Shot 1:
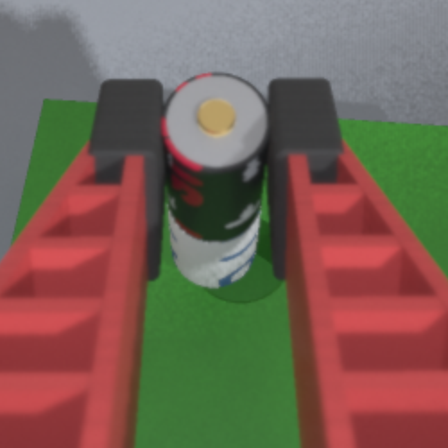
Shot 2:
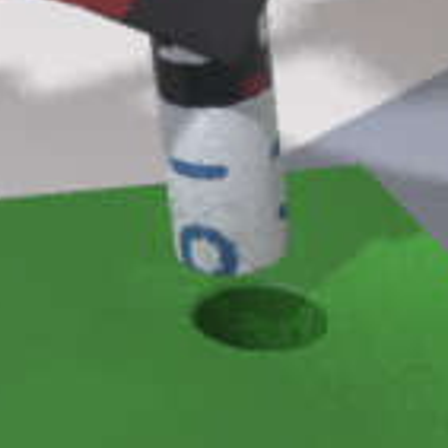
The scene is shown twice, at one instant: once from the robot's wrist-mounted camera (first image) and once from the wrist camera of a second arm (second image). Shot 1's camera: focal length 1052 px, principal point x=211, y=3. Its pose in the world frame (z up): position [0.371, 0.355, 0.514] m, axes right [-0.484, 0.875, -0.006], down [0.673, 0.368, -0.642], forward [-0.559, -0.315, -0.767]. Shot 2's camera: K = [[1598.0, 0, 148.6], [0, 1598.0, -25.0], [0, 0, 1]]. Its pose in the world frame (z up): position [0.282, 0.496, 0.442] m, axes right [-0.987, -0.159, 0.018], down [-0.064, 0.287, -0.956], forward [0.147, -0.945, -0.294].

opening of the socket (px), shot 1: x=240, y=254
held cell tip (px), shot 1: x=213, y=246
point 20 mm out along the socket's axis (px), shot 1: x=241, y=197
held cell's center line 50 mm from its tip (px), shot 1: x=216, y=120
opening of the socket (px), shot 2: x=260, y=313
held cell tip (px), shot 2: x=232, y=247
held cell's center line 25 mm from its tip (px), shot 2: x=212, y=66
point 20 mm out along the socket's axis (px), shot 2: x=267, y=166
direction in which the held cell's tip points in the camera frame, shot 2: [0.12, 0.93, 0.35]
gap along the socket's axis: 7.2 mm
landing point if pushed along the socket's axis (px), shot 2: x=231, y=299
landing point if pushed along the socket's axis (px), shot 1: x=213, y=265
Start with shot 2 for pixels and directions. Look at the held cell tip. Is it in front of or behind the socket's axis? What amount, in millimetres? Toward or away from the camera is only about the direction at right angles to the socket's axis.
behind, 3.4 mm
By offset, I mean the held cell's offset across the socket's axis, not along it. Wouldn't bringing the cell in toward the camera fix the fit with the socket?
Yes
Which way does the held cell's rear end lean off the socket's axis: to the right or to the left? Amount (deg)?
left, 7 deg
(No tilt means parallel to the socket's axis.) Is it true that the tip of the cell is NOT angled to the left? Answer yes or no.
yes
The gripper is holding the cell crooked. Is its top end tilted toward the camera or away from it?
toward
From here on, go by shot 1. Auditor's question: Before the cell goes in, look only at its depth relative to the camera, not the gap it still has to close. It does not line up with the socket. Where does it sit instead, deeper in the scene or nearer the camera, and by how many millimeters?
Nearer the camera, 2.2 mm
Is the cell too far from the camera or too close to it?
Too close to the camera, by 2.2 mm.
